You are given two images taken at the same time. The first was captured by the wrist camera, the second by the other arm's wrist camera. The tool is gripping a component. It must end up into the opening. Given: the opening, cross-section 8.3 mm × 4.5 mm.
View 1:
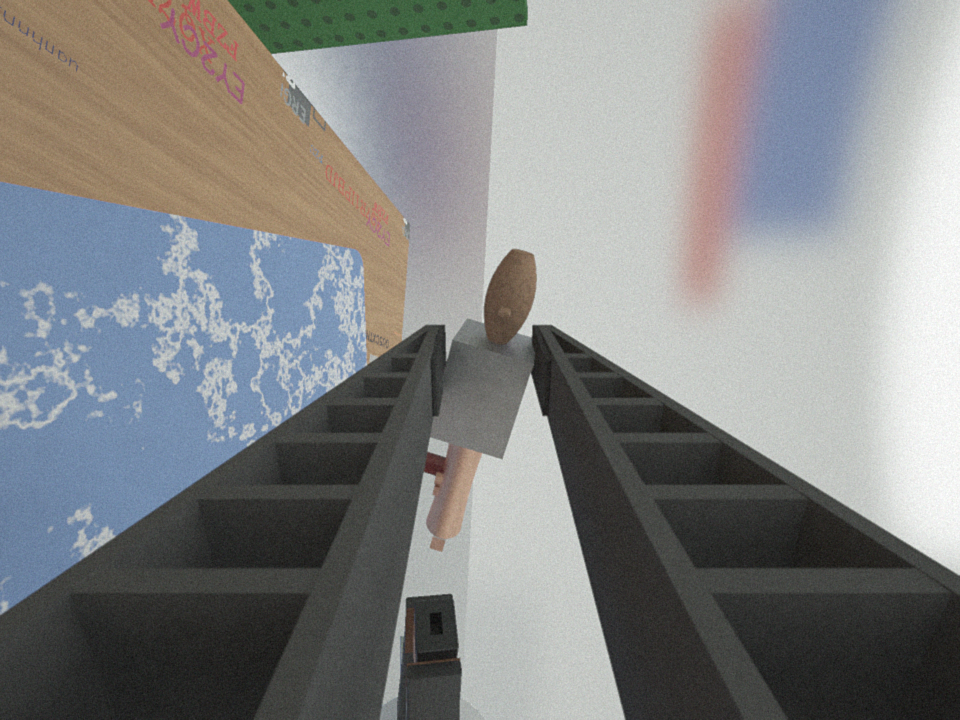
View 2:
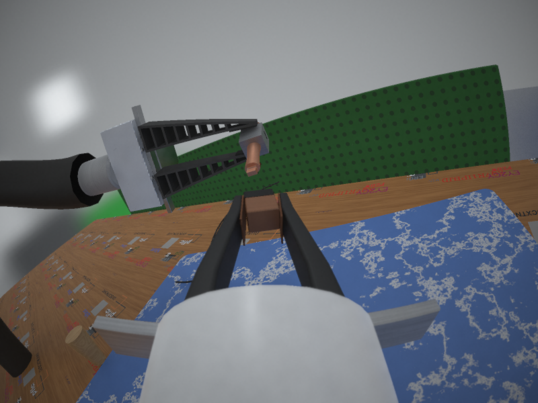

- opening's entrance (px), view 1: (436, 623)
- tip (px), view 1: (438, 541)
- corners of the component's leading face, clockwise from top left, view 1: (434, 531), (447, 535), (442, 552), (429, 548)
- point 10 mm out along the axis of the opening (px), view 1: (437, 607)
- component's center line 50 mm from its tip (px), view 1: (478, 403)
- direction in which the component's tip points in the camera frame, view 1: [-0.26, 0.90, 0.34]
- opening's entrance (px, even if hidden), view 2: (258, 199)
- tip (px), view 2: (252, 173)
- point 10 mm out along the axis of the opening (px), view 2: (256, 192)
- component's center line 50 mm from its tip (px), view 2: (254, 143)
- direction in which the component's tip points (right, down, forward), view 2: [0.01, 0.65, -0.76]
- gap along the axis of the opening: 46.1 mm
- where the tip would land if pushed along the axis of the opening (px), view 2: (258, 201)
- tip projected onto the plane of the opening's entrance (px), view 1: (432, 623)
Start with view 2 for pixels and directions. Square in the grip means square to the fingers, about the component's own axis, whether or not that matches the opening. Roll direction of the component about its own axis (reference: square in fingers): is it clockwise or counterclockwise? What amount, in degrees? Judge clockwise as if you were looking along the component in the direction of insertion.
clockwise, 8.2°
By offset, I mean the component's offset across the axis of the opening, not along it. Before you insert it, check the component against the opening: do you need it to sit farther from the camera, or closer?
Closer
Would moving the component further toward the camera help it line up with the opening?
Yes
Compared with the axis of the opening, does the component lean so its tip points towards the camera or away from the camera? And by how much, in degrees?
away, 9.6°
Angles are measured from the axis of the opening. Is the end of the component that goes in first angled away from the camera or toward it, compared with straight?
away
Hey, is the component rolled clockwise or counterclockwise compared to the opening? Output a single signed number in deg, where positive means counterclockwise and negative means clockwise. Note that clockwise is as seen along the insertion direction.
-18.6
